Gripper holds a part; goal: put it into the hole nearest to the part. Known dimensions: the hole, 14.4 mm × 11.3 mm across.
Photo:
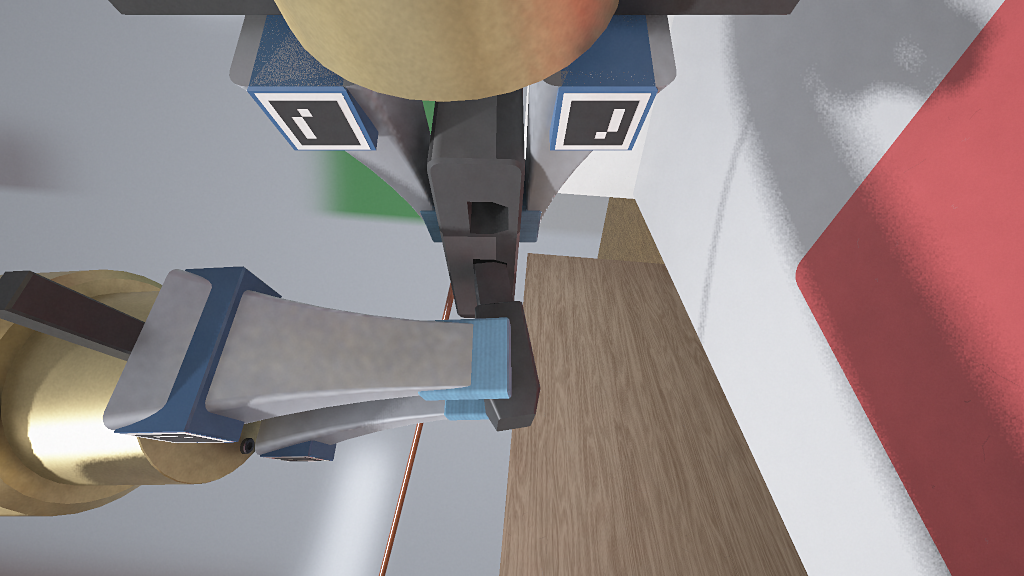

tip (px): (489, 273)
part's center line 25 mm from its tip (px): (501, 339)
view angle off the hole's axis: 59°
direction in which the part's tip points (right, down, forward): [-0.17, -0.84, 0.52]
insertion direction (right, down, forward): [-0.01, -0.88, 0.47]
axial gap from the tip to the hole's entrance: 1 mm
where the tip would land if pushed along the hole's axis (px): (489, 270)
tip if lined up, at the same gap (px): (490, 273)

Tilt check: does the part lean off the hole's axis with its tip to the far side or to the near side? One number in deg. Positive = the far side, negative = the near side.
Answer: 4

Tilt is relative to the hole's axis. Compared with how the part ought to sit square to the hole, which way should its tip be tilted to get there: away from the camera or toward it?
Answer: Toward it

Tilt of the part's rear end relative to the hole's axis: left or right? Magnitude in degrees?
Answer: 9° right

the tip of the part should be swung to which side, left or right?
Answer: right
